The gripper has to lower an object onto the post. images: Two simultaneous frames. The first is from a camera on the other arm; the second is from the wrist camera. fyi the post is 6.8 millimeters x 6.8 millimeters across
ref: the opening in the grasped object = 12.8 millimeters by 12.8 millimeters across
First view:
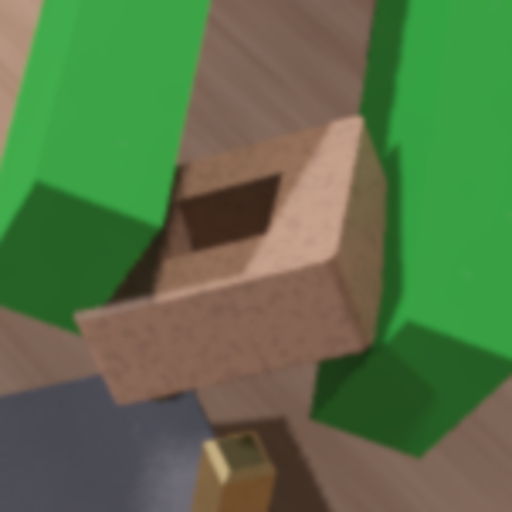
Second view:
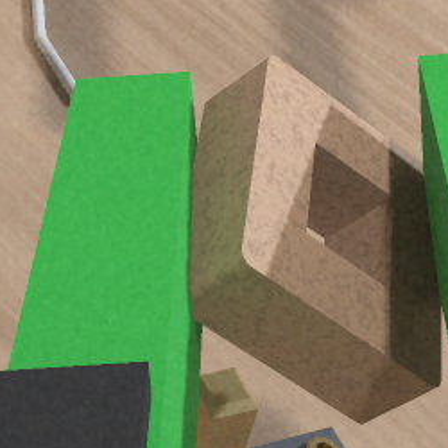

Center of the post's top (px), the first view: (240, 452)
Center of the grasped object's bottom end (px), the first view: (258, 302)
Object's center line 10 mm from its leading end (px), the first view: (226, 230)
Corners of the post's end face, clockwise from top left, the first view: (214, 441), (251, 433), (266, 462), (229, 471)
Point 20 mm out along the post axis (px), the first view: (262, 342)
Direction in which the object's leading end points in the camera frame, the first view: [0.41, 0.76, 0.50]
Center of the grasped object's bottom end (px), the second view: (281, 256)
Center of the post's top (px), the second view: (225, 387)
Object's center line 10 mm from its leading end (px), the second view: (340, 221)
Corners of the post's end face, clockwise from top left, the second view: (200, 376), (233, 368), (249, 397), (216, 405)
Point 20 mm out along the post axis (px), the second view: (263, 267)
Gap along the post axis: 24 mm
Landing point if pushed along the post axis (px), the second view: (234, 402)
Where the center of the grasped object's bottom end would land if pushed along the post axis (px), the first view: (232, 436)
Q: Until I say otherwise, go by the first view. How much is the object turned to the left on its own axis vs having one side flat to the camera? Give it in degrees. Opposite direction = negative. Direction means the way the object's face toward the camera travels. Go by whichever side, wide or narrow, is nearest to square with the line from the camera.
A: +20
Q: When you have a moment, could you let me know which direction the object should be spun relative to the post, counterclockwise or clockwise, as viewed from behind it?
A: Counterclockwise
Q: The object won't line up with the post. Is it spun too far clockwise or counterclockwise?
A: It's spun 28° too far clockwise.
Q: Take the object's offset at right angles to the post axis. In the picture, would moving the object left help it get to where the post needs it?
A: No
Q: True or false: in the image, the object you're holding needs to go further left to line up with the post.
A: False
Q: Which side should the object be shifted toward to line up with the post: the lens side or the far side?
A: the lens side
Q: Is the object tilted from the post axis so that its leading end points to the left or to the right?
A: Right
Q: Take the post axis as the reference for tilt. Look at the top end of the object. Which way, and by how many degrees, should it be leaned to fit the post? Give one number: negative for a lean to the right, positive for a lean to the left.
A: -29°
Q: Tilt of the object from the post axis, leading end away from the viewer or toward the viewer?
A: Toward
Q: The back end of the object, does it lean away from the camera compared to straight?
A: Yes
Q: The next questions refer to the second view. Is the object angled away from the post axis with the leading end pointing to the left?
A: Yes
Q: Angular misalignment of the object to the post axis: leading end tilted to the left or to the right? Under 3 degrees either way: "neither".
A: Left
